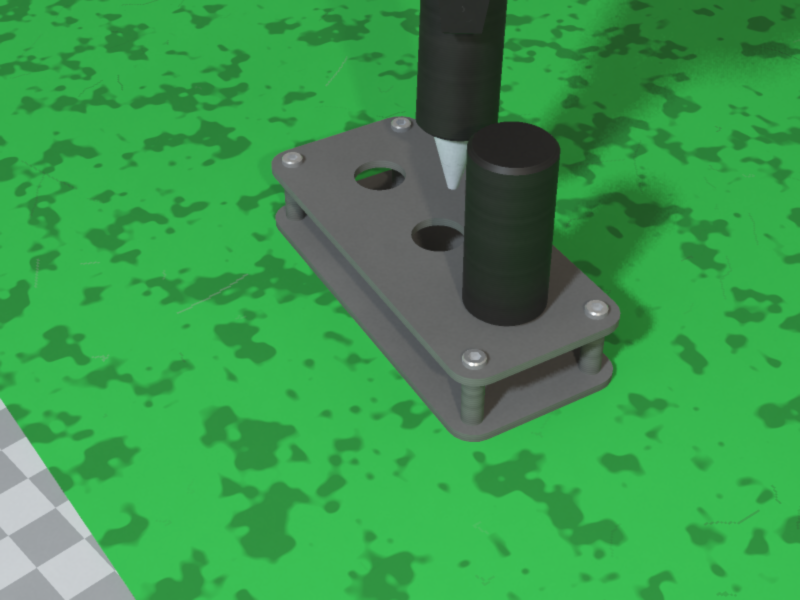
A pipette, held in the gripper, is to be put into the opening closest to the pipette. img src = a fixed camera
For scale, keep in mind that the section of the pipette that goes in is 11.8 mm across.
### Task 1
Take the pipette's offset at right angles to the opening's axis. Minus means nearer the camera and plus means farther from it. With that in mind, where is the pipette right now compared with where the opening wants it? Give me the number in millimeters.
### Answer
+8.8 mm
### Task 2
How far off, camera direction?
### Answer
8.8 mm too far from the camera.
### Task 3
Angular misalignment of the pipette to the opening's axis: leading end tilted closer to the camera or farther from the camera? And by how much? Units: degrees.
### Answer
6 deg closer
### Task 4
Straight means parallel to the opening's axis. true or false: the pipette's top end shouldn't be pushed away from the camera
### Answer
true
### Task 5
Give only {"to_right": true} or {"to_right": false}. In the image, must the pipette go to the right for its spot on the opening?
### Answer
{"to_right": false}
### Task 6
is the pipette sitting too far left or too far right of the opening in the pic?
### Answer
too far right
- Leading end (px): [452, 186]
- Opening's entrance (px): [438, 234]
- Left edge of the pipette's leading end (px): [447, 186]
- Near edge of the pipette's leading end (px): [452, 189]
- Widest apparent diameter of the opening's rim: 55 px
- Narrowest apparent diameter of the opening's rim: 33 px
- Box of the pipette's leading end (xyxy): [447, 184, 457, 189]
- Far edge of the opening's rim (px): [439, 218]
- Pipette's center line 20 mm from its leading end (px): [457, 109]
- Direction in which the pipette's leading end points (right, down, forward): [-0.03, 0.82, 0.57]
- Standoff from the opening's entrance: 7.4 mm
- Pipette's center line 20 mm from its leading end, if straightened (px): [454, 114]
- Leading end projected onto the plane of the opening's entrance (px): [452, 212]
